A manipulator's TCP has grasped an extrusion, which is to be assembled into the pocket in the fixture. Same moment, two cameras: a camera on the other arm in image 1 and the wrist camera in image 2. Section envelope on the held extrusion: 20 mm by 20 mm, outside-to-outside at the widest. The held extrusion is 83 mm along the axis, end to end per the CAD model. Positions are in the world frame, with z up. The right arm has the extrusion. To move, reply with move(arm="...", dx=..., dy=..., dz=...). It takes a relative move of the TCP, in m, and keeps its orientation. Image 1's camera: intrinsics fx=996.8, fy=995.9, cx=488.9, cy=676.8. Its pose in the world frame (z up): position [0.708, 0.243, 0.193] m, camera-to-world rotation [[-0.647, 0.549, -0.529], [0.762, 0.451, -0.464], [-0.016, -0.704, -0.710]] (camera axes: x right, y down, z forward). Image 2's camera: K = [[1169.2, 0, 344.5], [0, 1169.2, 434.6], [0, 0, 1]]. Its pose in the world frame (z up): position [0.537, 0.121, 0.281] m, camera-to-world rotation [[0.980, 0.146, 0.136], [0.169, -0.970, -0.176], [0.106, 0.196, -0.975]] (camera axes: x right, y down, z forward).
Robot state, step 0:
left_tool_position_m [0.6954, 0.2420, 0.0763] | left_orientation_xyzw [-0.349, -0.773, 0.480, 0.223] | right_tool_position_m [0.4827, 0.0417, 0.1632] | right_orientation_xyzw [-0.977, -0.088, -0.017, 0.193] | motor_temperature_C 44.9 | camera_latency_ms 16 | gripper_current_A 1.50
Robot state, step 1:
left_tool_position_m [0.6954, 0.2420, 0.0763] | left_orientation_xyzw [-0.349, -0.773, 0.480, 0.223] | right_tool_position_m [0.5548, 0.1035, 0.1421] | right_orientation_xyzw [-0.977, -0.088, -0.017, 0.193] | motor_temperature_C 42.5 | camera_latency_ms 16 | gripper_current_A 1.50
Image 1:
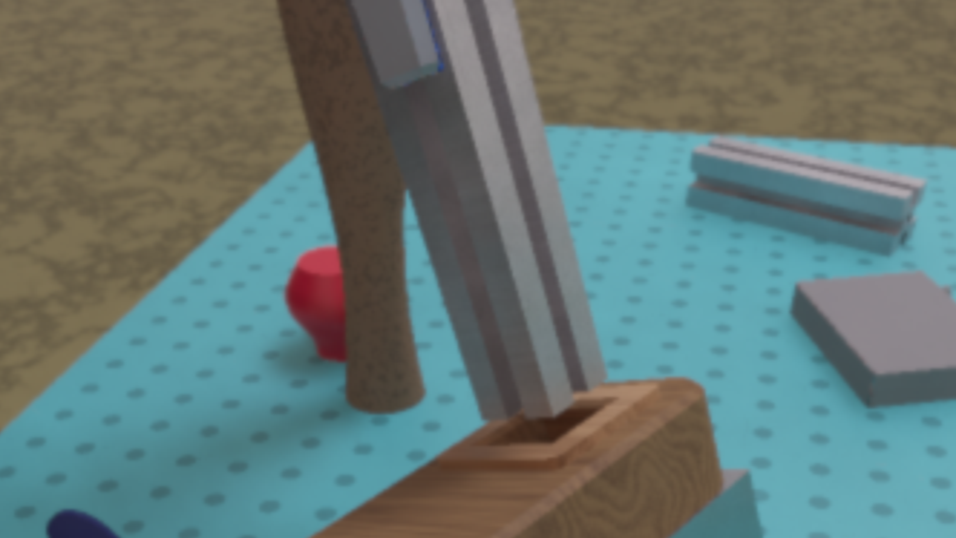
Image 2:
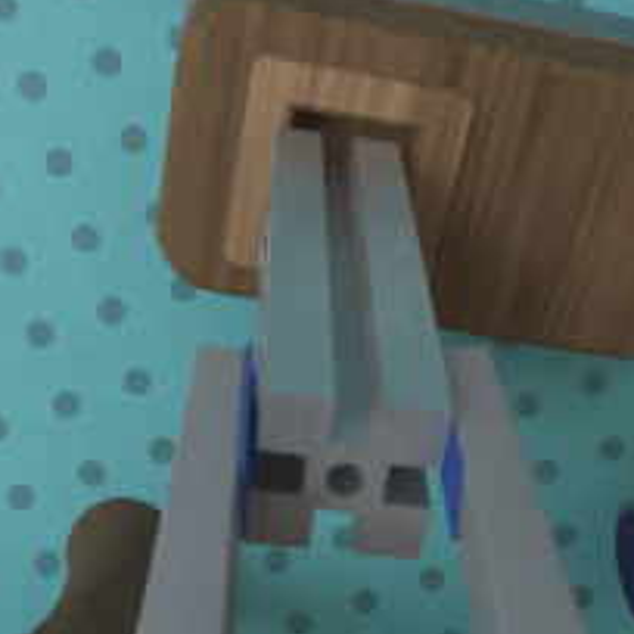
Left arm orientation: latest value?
[-0.349, -0.773, 0.480, 0.223]
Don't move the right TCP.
move(arm="right", dx=0.0000, dy=0.0000, dz=0.0000)
